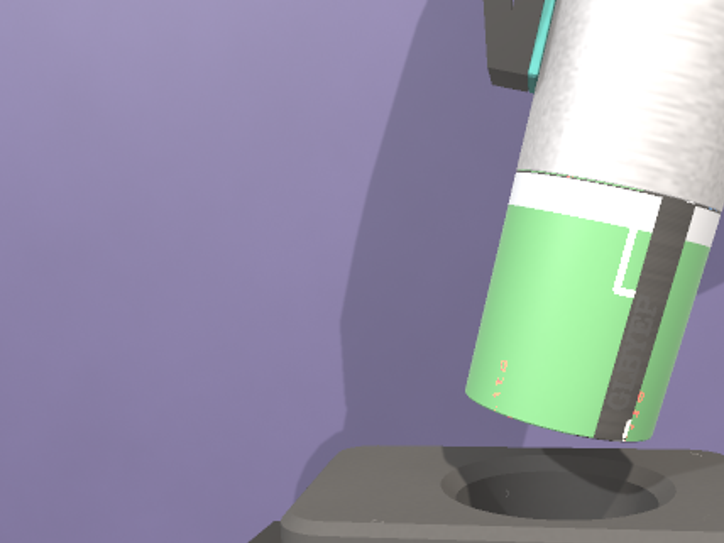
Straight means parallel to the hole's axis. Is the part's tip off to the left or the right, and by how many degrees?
The left, 13°

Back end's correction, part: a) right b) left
b

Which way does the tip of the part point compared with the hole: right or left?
Left

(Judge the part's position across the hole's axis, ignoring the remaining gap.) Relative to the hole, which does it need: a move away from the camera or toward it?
toward

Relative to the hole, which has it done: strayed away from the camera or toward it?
away
